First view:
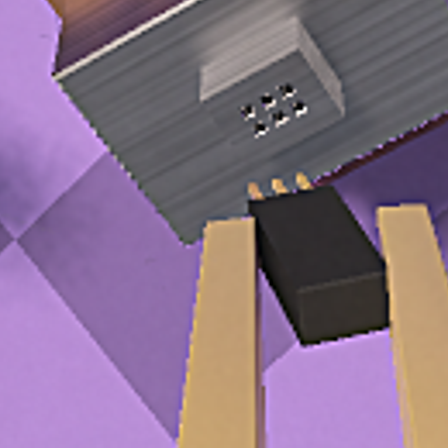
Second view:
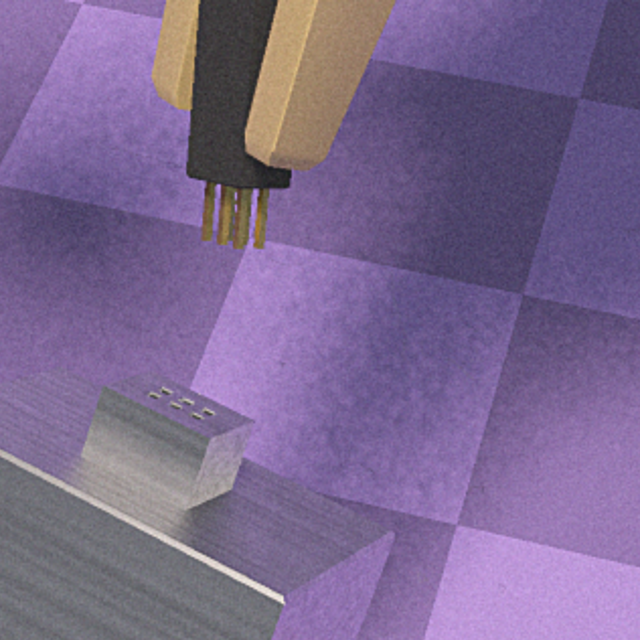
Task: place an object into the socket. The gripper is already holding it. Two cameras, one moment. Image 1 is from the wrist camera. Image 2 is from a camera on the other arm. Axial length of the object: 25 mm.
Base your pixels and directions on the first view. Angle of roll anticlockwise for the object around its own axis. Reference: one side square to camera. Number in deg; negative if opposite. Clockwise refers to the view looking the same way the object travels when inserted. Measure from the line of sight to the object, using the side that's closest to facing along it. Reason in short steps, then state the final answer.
Across its tip, its midline runs from x=249, y=199 to x=304, y=187
Square to the camera, that would run from x=252, y=208 to x=301, y=178
So it's rolled about 22° clockwise
Final answer: -22
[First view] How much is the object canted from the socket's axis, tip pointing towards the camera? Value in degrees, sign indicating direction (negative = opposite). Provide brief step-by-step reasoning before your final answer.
Tip at x=277, y=193
20 mm back along its center line: x=331, y=284
If it were straight, that would be at x=282, y=311
The difference has a component of 20.3 px nearer to the camera
At about 8.78 px/mm, that's 20.3 / 8.78 = 2.3 mm
Its tail end leans asin(2.3 / 20) = 7° that way, so its tip points further from the camera
Final answer: -7
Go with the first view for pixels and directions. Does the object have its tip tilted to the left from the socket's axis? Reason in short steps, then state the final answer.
Tip at x=277, y=193
20 mm back along its center line: x=331, y=284
If it were straight, that would be at x=282, y=311
The difference has a component of 49.8 px to the right
At about 10.91 px/mm, that's 49.8 / 10.91 = 4.6 mm
Its tail end leans asin(4.6 / 20) = 13° that way, so its tip points to the left
Final answer: Yes
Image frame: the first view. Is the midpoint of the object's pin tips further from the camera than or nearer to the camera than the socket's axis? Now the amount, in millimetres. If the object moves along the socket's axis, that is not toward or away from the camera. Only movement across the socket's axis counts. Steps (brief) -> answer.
The first view: tip at x=277, y=193, socket at x=272, y=109
The second view: tip at x=232, y=244, socket at x=180, y=403
Let g be the gap along the axis, d the offset away from the first view's camera, and s the offset to the right in the first view
s ≈ 0.0 mm
In the first view it looks 8.5 mm out along the axis: 0.5 g + 0.87 d = 8.5
In the second view it looks 16.2 mm out along the axis: 0.95 g + 0.2 d + 0.26 s = 16.2
Solving: g = 17.1 mm, d = 0.0 mm
Final answer: 0.0 mm
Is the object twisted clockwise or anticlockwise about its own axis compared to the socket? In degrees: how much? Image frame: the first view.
27 degrees clockwise
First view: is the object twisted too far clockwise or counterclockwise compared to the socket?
clockwise
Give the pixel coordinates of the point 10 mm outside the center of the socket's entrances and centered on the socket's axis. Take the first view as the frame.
x=275, y=157
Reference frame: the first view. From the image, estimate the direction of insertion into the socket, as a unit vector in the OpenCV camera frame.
[-0.02, -0.56, 0.83]
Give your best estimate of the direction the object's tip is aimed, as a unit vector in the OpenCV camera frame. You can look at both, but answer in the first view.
[-0.24, -0.43, 0.87]
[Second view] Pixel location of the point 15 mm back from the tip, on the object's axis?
x=245, y=87
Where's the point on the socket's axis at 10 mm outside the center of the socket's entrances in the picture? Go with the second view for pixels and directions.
x=210, y=311
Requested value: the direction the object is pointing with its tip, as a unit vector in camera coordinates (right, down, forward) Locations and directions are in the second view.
[-0.09, 0.96, 0.25]
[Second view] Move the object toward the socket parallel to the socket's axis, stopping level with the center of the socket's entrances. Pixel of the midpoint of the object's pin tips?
x=179, y=403
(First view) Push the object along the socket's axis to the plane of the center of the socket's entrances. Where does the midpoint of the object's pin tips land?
x=272, y=109
